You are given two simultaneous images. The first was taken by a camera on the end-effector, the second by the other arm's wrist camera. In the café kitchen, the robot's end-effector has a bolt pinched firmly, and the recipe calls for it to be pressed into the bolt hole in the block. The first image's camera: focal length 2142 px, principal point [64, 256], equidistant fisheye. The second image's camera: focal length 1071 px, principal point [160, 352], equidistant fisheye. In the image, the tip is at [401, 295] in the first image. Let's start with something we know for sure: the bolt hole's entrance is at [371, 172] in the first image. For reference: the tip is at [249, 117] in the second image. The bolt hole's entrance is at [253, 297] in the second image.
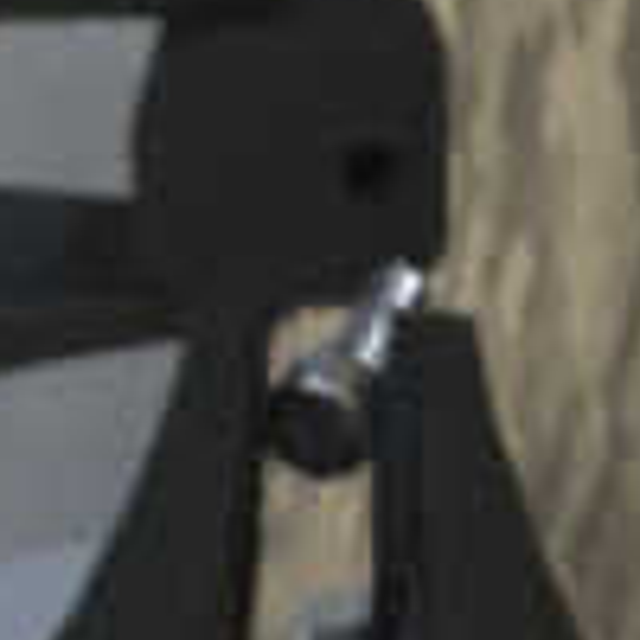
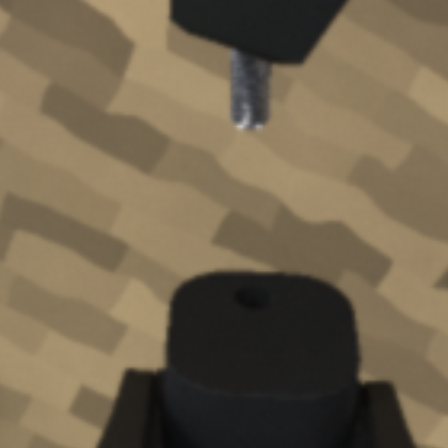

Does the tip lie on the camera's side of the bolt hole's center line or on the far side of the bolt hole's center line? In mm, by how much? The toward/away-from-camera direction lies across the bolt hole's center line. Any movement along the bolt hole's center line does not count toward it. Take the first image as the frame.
2.1 mm to the camera's side
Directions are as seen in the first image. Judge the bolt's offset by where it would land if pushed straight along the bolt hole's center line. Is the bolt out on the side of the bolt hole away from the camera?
No
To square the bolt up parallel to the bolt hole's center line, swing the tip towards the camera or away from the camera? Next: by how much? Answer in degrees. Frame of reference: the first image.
1 deg towards
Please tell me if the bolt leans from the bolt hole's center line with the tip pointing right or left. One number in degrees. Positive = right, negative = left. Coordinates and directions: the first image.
15
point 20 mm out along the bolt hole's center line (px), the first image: [362, 287]
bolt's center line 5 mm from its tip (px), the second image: [250, 85]
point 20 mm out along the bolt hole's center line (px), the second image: [263, 162]
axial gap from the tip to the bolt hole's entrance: 24.6 mm
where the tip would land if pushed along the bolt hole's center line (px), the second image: [239, 284]
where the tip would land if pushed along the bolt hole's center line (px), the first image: [407, 151]
